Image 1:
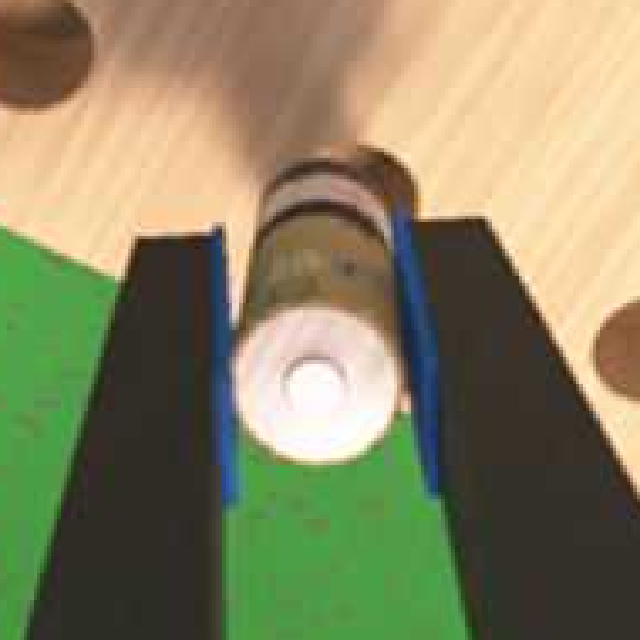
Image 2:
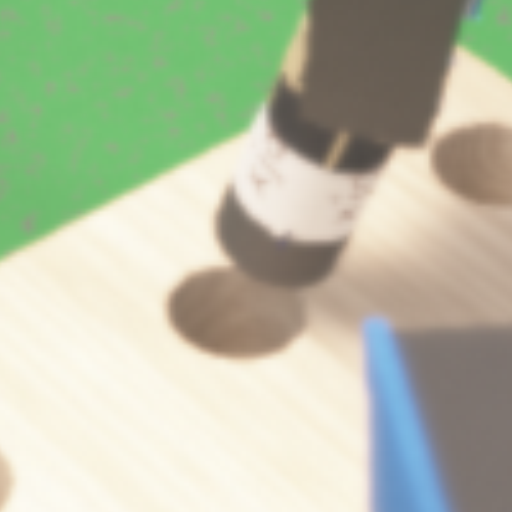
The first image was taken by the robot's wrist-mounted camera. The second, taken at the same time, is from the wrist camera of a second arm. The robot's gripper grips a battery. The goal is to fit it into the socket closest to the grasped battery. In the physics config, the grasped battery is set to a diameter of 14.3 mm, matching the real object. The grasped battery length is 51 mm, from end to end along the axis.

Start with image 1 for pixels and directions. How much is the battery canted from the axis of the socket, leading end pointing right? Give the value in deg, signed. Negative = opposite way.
0.8
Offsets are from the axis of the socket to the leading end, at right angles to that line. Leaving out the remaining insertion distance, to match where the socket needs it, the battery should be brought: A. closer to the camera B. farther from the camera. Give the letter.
B
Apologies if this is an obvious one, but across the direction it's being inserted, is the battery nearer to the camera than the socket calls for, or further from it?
nearer
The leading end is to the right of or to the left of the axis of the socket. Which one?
Left
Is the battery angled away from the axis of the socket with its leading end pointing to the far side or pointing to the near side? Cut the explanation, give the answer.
Far side
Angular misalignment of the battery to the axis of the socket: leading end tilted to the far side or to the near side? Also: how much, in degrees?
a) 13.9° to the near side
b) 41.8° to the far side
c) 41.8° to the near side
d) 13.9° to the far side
d
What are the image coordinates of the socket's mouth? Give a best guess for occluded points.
(351, 205)
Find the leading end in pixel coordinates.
(322, 221)
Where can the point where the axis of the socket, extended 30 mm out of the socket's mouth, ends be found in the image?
(360, 351)
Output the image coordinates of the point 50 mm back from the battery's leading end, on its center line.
(315, 384)
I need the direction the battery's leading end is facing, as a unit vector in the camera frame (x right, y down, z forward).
[0.10, -0.23, 0.97]
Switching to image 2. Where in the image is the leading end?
(273, 241)
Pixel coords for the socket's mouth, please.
(236, 309)
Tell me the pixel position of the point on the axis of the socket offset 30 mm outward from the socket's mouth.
(261, 96)
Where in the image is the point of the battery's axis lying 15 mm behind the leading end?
(320, 145)
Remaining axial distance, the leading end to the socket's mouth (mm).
8.1 mm
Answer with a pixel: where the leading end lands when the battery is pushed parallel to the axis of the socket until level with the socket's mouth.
(266, 295)
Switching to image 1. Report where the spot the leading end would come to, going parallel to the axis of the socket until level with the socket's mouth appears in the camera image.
(321, 187)
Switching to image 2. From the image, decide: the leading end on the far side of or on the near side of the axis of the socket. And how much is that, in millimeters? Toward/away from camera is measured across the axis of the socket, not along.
Far side, 2.7 mm
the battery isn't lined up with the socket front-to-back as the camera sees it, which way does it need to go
forward, toward the camera
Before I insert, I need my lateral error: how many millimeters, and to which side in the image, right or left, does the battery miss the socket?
3.1 mm, right
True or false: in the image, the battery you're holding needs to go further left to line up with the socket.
True
